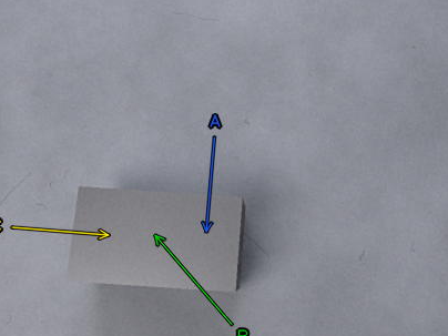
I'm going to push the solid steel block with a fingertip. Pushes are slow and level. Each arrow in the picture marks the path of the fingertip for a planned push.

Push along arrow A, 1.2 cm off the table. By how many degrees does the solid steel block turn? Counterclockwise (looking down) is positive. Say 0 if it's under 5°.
-30
